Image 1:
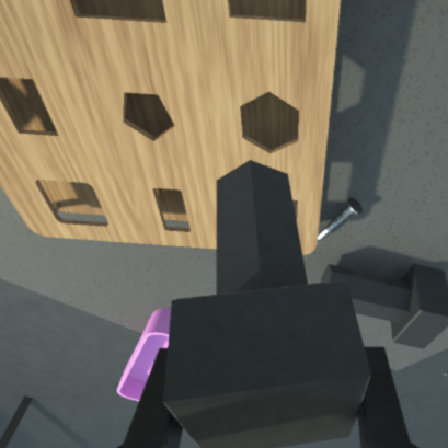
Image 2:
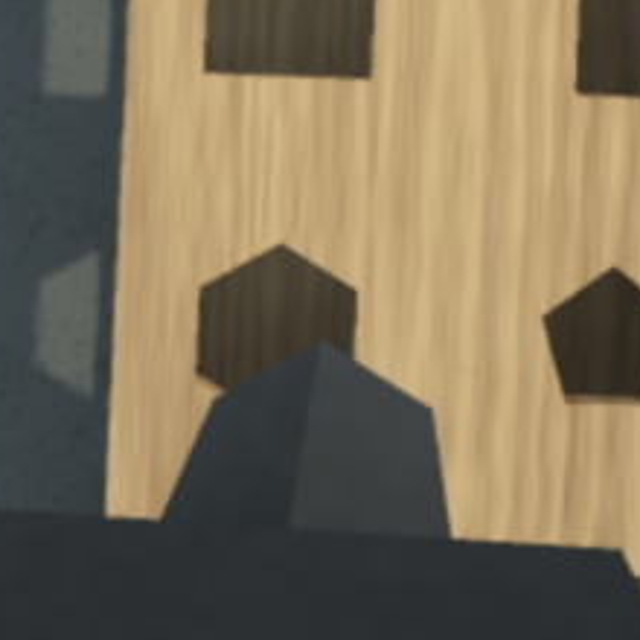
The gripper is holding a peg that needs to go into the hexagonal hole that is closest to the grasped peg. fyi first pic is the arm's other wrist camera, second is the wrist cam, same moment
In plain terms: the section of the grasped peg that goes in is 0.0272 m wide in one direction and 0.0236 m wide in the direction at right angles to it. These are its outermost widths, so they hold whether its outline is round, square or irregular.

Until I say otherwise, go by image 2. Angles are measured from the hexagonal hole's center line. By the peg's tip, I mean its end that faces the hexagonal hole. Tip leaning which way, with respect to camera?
Away from the camera.
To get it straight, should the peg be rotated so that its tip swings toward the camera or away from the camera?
Toward the camera
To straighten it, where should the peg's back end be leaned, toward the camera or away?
It should be leaned away from the camera.
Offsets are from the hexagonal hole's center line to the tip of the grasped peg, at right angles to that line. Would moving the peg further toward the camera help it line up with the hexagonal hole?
No
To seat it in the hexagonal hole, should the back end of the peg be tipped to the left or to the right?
right
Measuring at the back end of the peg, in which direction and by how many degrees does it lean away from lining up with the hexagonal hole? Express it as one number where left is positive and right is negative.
+9.9°
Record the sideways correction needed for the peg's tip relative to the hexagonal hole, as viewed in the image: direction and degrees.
Left, 9.9°
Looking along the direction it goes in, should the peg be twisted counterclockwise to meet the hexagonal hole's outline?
No.
